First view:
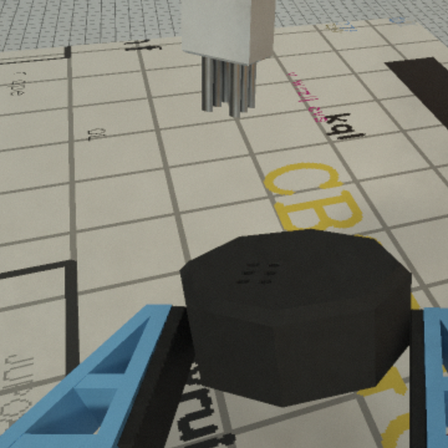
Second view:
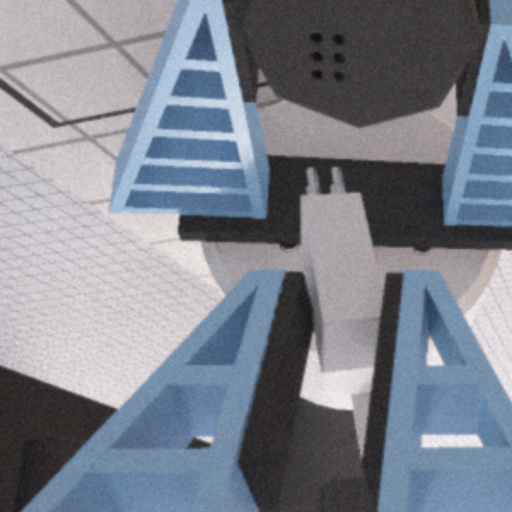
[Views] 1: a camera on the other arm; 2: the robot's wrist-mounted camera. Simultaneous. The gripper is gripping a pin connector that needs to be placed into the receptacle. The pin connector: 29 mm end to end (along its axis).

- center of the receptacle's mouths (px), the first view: [259, 272]
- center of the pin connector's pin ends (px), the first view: [229, 108]
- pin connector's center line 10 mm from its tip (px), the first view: [231, 26]
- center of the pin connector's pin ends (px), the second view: [323, 187]
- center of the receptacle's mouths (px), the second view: [327, 57]
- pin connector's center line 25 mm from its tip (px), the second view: [349, 323]
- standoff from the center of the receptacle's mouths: 26 mm
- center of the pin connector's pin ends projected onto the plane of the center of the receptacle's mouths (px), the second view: [328, 82]
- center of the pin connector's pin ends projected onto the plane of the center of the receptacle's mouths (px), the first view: [252, 284]
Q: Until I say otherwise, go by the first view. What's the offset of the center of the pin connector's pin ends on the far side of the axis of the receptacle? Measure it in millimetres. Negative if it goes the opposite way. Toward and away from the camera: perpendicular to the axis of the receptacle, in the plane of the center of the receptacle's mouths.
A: -5
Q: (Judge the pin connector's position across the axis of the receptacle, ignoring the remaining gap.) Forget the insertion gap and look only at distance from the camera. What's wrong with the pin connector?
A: Too close to the camera.
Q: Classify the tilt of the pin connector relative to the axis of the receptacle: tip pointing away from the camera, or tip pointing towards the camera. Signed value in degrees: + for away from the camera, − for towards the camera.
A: 5.1
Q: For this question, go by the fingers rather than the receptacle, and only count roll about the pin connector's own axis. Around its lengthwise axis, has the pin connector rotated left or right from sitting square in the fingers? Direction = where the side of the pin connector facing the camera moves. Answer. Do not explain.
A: left
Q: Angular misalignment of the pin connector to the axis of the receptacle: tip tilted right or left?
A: left
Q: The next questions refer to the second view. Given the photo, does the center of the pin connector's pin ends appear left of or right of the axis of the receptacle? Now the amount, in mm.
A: 0 mm
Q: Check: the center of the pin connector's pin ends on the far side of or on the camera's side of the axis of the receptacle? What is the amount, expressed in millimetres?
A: far side, 5 mm
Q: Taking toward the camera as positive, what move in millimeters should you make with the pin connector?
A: 5 mm
